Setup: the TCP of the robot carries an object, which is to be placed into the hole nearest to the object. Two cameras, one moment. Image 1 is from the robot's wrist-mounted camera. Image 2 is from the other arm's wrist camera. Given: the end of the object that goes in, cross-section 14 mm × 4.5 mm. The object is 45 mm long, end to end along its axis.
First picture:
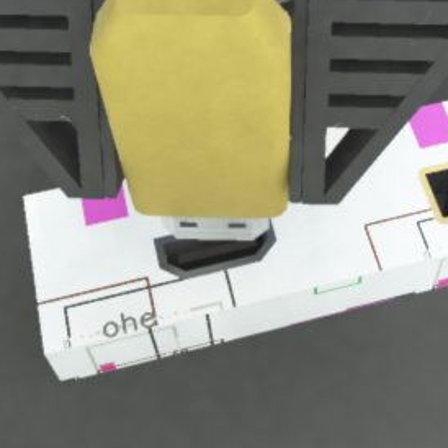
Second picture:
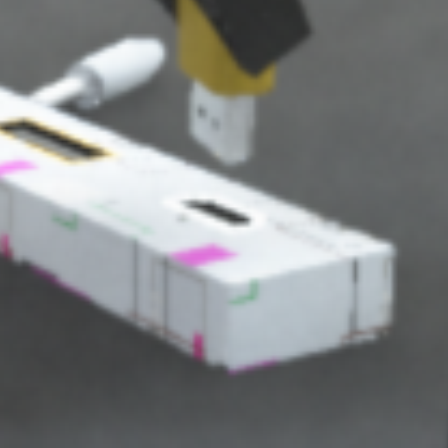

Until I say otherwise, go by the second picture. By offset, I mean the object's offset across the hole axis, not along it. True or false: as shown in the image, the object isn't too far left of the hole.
True
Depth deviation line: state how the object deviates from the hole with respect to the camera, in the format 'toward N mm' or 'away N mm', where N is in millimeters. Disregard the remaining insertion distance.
away 0.7 mm
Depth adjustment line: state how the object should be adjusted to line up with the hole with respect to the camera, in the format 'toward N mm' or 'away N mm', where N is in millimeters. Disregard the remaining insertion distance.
toward 0.7 mm
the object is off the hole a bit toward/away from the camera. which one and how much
away, 0.7 mm
